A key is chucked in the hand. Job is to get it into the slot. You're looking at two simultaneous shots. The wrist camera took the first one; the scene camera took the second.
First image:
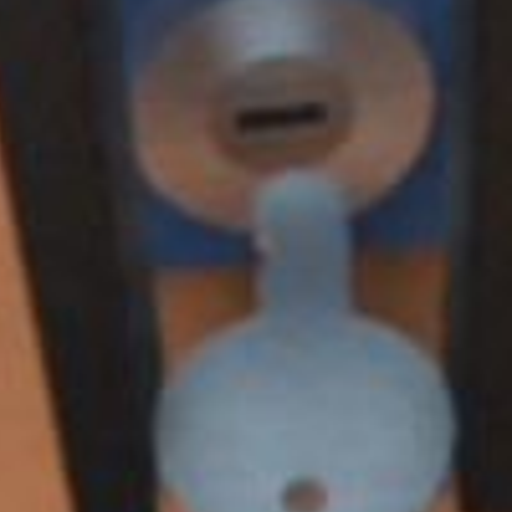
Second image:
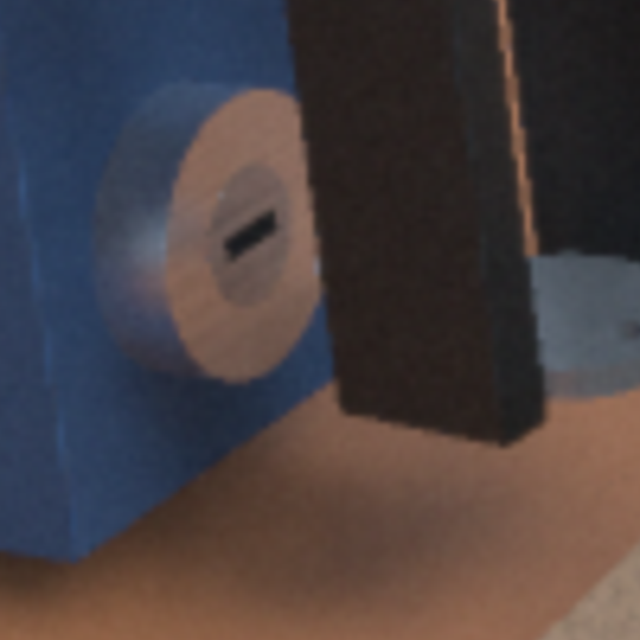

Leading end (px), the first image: [298, 179]
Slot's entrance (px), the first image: [281, 116]
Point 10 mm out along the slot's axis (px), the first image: [292, 181]
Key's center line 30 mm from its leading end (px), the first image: [303, 428]
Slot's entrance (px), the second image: [250, 235]
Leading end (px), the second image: [324, 251]
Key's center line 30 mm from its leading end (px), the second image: [558, 324]
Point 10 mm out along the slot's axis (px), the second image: [331, 245]
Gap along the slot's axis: 8.5 mm
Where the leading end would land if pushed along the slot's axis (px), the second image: [256, 242]
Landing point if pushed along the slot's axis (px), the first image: [289, 125]

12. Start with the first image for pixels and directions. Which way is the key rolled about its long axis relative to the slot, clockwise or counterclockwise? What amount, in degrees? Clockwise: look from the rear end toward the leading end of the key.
0 degrees

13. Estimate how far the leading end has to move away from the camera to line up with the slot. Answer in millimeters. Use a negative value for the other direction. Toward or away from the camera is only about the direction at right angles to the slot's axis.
-1.2

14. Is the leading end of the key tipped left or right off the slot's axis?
Right

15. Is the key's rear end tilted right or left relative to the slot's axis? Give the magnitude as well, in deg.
Left, 6 degrees

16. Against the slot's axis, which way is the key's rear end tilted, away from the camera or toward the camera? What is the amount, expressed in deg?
Away, 5 degrees

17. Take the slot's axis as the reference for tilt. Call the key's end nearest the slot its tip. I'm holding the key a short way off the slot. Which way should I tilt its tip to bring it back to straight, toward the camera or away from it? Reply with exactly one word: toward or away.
away
